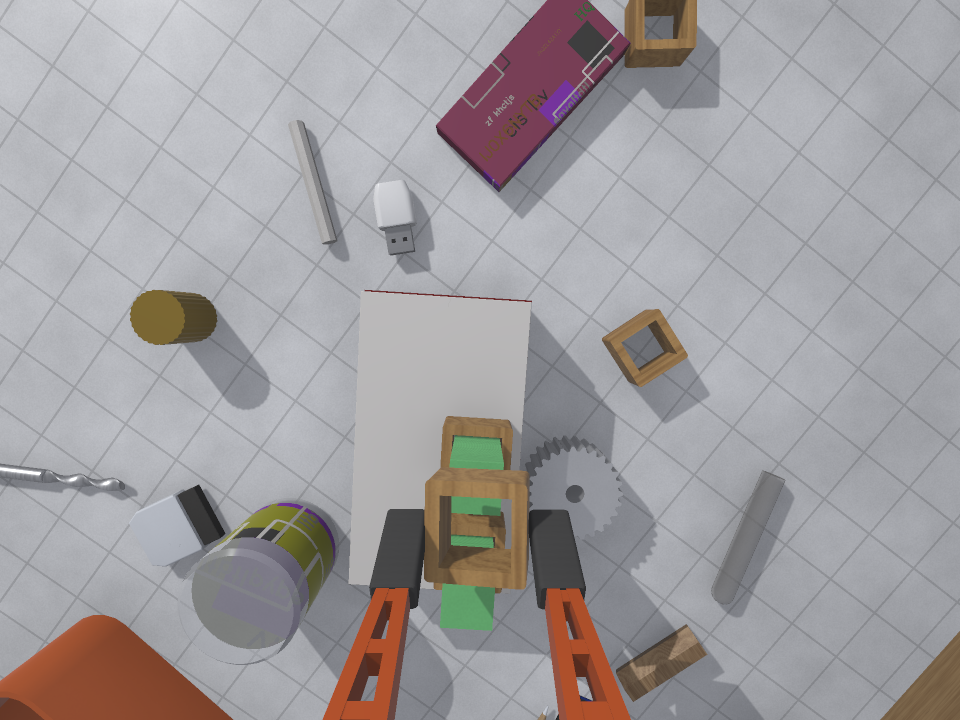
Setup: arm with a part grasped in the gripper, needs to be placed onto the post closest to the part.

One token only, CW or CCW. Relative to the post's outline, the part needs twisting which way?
CW
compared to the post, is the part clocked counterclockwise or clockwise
counterclockwise
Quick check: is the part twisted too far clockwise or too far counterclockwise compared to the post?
counterclockwise
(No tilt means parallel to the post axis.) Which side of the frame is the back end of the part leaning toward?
Left
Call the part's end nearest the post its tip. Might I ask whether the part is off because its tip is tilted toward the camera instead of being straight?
No
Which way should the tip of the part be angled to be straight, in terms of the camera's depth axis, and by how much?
Toward the camera, 5.4°
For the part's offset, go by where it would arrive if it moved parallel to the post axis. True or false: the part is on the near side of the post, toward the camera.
False
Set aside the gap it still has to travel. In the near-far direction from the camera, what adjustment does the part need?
Move it nearer the camera.
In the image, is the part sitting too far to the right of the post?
Yes
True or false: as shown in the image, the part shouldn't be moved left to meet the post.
False
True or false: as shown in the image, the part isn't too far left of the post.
True
